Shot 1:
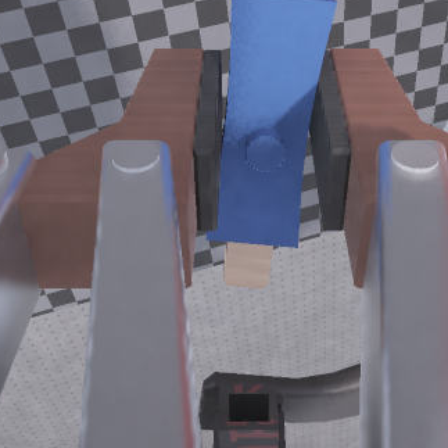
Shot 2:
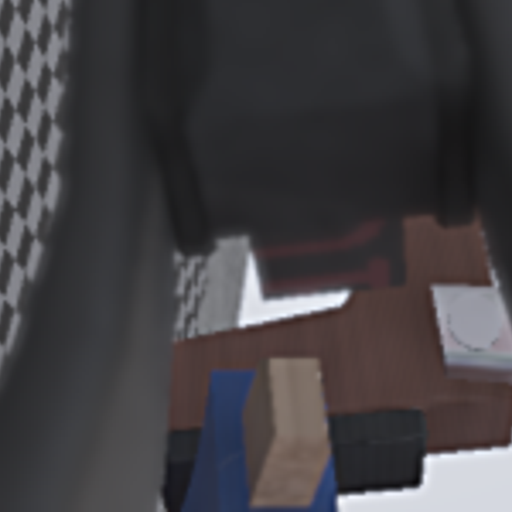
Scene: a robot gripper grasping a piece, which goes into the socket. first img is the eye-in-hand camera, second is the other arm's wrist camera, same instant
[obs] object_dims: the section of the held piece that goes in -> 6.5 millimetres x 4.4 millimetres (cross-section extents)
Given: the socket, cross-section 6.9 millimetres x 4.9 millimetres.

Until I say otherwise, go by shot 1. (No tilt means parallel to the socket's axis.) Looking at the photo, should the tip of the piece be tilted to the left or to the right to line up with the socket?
To the right.

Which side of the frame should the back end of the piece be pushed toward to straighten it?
Left

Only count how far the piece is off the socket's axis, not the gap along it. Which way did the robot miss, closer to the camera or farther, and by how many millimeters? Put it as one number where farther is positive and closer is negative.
+4 mm

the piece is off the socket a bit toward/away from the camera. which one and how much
away, 4 mm

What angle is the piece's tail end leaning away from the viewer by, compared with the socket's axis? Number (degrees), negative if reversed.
16

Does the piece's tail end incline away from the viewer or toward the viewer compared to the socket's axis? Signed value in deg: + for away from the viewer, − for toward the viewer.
16

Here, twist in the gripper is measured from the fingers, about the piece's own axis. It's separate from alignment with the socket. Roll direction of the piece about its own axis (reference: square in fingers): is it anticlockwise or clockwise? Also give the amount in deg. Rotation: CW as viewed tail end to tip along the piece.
anticlockwise, 1°
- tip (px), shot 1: [244, 279]
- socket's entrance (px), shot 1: [248, 406]
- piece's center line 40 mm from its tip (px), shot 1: [279, 14]
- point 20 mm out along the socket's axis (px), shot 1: [246, 336]
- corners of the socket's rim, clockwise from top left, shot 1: [228, 393], [268, 393], [268, 420], [227, 421]
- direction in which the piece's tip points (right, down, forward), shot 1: [-0.11, 0.93, 0.34]
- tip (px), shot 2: [297, 395]
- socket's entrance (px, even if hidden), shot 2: [322, 203]
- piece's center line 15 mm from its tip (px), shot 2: [260, 498]
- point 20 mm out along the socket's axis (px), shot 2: [340, 341]
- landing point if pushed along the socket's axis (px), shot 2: [261, 209]
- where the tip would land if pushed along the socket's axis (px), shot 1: [247, 387]

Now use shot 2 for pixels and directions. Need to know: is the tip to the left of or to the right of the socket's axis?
left

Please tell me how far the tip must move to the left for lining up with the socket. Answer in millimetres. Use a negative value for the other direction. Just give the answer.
-4
